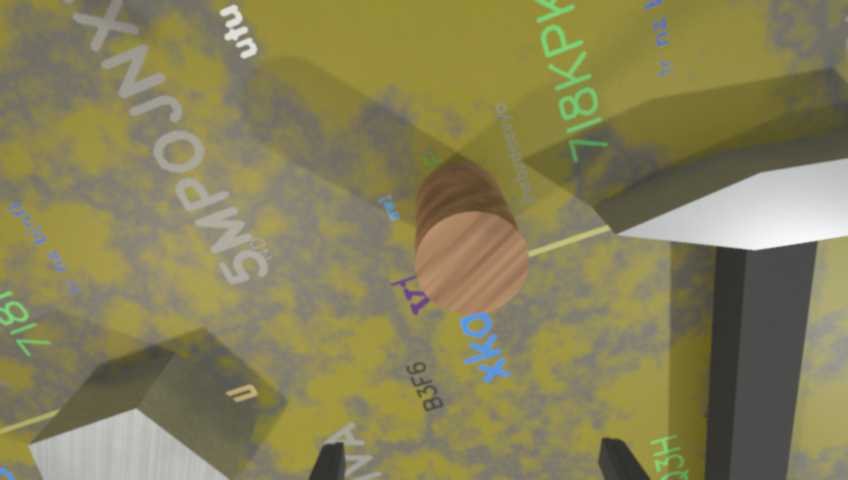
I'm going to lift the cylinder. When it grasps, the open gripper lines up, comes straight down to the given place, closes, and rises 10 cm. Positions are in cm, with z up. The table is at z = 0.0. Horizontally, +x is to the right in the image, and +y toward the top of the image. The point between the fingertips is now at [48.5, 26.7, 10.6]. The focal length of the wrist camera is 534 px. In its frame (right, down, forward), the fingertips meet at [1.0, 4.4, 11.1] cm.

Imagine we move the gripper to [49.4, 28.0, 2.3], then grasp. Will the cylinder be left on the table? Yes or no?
No

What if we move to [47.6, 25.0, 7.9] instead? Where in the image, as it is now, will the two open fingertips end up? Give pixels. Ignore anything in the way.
[327, 424] and [525, 421]

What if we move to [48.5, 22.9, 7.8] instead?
[365, 477] and [550, 474]

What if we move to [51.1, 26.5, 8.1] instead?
[459, 379] and [666, 376]

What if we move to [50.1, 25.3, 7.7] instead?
[417, 407] and [613, 404]

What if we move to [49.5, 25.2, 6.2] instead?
[399, 376] and [578, 373]

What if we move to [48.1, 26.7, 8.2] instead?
[340, 378] and [551, 375]
